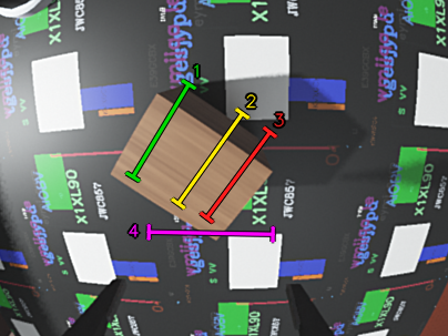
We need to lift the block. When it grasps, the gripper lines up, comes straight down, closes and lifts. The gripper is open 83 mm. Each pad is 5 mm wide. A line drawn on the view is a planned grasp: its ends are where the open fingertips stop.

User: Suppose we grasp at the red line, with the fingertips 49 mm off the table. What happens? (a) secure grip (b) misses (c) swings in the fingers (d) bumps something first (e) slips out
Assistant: a
